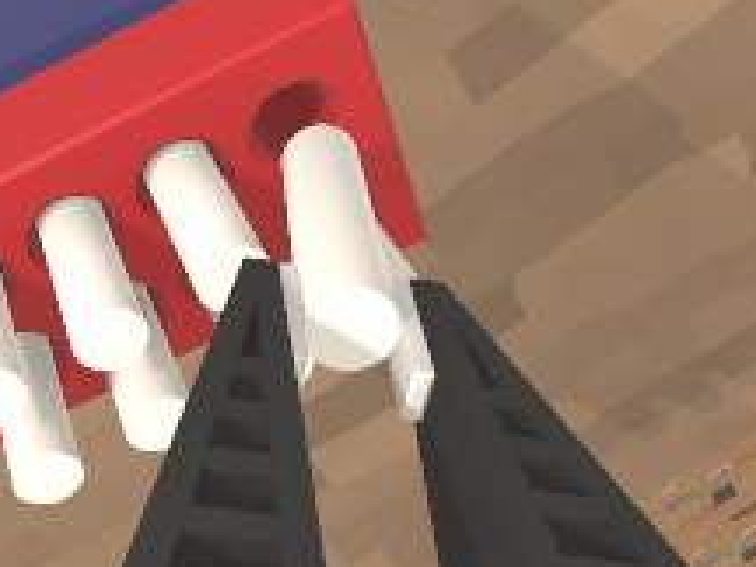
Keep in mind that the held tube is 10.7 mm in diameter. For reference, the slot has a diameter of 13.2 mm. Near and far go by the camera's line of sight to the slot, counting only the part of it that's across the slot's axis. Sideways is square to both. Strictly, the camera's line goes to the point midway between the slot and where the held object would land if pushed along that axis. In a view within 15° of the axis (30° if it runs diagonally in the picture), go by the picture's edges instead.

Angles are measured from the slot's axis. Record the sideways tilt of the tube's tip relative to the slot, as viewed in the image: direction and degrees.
Right, 10°
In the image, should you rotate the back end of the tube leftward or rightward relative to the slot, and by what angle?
Rightward, 10°
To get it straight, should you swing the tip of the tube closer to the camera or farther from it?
closer
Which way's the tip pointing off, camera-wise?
Away from the camera.
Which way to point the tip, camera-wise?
Toward the camera.
